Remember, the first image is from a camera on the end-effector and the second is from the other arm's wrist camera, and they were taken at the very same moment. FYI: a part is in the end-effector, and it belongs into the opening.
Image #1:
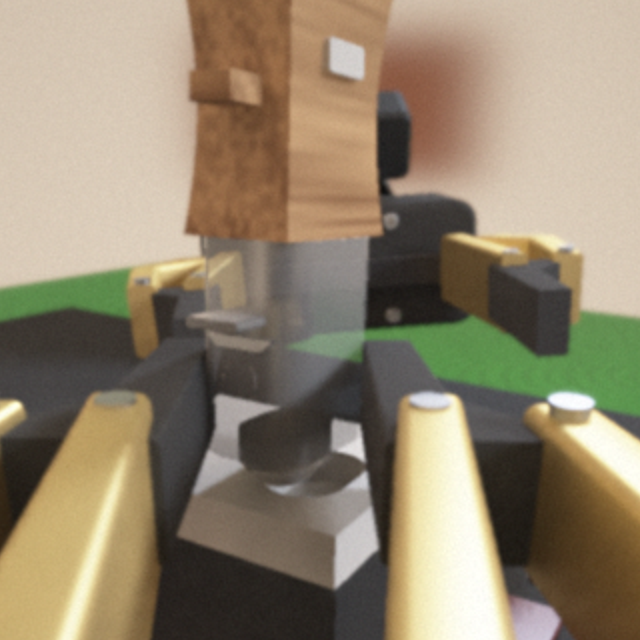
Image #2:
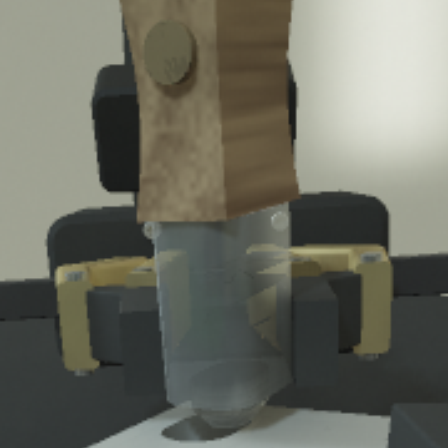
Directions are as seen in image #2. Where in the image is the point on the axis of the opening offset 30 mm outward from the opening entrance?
(199,261)
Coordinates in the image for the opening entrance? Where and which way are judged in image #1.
(315,472)
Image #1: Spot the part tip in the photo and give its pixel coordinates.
(285,475)
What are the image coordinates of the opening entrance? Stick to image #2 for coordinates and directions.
(207,426)
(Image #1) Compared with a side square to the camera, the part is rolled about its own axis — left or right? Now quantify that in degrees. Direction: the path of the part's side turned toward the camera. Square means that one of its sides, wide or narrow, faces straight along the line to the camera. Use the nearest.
33 degrees left
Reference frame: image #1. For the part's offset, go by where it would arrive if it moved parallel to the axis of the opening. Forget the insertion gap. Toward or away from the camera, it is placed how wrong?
Too much toward the camera
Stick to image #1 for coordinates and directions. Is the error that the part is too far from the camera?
No
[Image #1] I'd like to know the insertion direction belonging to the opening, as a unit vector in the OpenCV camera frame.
[-0.01, 0.93, 0.37]
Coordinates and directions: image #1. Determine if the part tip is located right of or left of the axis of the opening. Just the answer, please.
left
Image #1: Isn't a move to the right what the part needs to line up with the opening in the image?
Yes
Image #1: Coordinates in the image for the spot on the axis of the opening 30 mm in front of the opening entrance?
(317,291)
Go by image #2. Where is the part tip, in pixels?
(232,419)
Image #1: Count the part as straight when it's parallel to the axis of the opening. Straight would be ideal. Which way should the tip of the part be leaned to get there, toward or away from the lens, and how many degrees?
Away from the lens, 3°
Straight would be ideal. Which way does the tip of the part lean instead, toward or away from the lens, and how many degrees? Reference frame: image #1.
Toward the lens, 3°
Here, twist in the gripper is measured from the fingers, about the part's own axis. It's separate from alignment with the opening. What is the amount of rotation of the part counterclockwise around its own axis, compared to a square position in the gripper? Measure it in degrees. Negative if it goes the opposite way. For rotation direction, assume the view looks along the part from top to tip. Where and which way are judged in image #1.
-31
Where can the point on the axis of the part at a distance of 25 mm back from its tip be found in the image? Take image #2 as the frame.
(225,285)
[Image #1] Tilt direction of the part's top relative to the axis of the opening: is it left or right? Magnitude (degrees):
1 degree right
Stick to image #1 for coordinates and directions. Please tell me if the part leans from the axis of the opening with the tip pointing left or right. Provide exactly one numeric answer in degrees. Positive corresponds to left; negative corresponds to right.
1
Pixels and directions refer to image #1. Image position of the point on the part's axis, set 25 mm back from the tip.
(288,322)
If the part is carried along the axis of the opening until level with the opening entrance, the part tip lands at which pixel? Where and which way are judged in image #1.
(285,477)
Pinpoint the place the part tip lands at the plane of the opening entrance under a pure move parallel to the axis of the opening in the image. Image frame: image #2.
(232,421)
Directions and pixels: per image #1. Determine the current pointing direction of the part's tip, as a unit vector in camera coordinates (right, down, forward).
[-0.03, 0.95, 0.32]
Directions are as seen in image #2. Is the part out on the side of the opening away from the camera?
Yes
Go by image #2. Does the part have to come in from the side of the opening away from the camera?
Yes
